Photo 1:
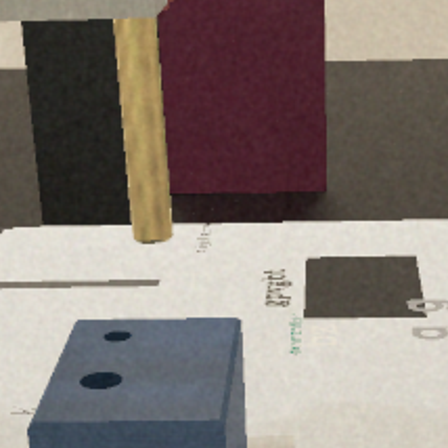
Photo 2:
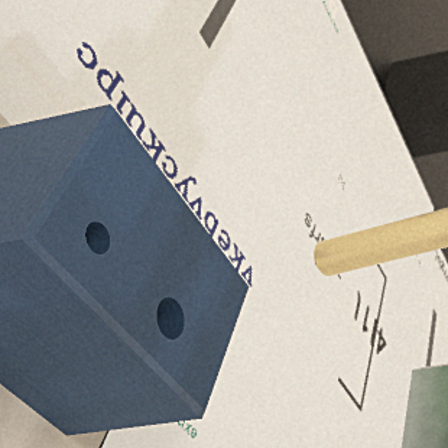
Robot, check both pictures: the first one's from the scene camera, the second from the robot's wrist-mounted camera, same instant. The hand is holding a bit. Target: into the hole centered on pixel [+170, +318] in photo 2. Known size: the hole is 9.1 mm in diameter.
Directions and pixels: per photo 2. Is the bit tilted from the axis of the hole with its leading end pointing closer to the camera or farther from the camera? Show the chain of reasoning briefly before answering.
If it were straight, the bit would be seen about 65° from end-on
It's seen about 58° from end-on
Its back end leans 65 - 58 = 7° closer to the camera, so its leading end points farther from the camera
Answer: farther

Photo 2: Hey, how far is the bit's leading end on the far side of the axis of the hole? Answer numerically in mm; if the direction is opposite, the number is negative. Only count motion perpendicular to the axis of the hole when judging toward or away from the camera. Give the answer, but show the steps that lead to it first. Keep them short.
Photo 2: leading end at (322, 259), hole at (170, 318)
Photo 1: leading end at (153, 240), hole at (101, 380)
Let g be the gap along the axis, d the offset away from photo 2's camera, and s the offset downward in photo 2
s ≈ -7.4 mm
In photo 2 it looks 31.7 mm out along the axis: 0.81 g + 0.58 d + 0.01 s = 31.7
In photo 1 it looks 26.4 mm out along the axis: 0.92 g - 0.32 d - 0.23 s = 26.4
Solving: g = 30.9 mm, d = 11.6 mm
Answer: 11.6

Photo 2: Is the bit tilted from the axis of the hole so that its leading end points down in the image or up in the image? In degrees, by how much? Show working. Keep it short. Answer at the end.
Leading end at (322, 259)
20 mm back along its center line: (402, 239)
If it were straight, that would be at (407, 245)
The difference has a component of 6.9 px up in the image
At about 4.69 px/mm, that's 6.9 / 4.69 = 1.5 mm
Its back end leans asin(1.5 / 20) = 4° that way, so its leading end points down in the image
Answer: down, 4 degrees

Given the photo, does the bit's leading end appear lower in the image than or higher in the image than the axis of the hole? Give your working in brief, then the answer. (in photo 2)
Leading end at (322, 259), hole at (170, 318)
Gap along the axis ≈ 30.9 mm
Pushed straight in, it lands at (197, 280)
Its miss has a component of 33.7 px up in the image
Scale that way ≈ 4.54 px/mm
Offset = 33.7 / 4.54 = 7.4 mm
Answer: higher

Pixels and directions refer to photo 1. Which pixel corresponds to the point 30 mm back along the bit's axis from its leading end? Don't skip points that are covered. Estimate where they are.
(140, 82)

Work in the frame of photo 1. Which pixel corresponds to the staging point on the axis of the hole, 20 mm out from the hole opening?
(92, 289)

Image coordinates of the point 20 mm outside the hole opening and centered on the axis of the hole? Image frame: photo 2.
(255, 305)

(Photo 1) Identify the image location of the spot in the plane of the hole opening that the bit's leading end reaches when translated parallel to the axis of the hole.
(163, 385)
